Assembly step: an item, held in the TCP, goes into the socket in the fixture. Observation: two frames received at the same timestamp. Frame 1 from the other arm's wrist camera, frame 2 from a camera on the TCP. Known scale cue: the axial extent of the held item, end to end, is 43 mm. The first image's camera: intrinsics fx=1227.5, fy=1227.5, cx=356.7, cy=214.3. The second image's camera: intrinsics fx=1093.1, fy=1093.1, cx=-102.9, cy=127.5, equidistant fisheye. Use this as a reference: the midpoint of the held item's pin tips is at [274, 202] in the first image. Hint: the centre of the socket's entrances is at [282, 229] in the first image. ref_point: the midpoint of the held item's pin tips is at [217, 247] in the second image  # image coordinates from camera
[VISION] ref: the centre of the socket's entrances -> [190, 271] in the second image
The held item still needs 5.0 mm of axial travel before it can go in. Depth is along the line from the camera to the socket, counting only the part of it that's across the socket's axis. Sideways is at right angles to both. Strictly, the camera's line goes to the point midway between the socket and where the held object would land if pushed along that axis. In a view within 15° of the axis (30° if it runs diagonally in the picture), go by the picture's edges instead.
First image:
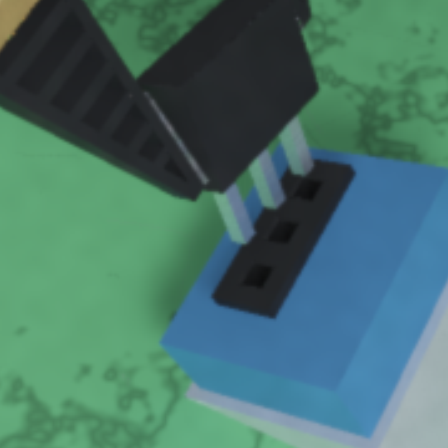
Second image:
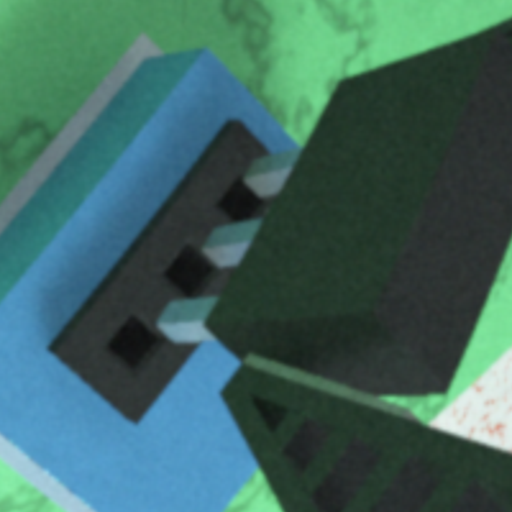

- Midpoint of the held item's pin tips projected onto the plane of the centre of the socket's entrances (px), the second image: [198, 244]
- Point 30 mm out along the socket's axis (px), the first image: [222, 141]

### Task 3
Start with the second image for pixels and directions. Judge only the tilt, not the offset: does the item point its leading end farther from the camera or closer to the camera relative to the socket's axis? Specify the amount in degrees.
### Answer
7° closer

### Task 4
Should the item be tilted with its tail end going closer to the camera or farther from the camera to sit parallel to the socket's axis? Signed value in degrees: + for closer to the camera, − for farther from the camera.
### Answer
7
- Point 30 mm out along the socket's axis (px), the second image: [319, 300]
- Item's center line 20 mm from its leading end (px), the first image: [246, 128]

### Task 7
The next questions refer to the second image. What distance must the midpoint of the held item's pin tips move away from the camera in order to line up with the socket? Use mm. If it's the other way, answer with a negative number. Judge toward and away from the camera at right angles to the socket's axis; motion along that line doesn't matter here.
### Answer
0

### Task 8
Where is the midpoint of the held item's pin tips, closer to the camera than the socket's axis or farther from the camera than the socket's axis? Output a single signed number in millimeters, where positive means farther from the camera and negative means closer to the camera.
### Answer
0

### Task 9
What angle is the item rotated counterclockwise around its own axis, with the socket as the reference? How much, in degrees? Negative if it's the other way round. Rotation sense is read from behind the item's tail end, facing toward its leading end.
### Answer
0
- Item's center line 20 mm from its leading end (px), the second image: [323, 229]

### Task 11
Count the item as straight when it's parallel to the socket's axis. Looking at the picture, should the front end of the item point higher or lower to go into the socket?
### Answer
higher

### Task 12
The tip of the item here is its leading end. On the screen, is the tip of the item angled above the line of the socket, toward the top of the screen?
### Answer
No
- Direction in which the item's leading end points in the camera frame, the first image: [0.25, 0.77, 0.59]
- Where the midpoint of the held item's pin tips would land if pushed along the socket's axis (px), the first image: [283, 216]
